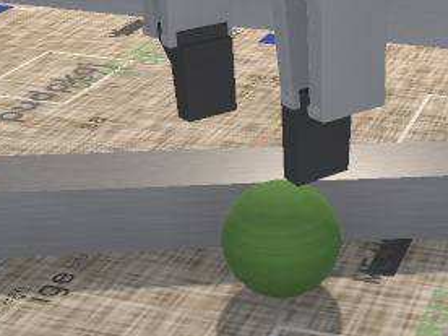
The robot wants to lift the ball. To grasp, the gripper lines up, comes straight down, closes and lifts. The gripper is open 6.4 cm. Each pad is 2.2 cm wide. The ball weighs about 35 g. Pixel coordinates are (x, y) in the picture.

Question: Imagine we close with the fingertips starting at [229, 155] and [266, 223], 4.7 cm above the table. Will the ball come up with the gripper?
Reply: No.
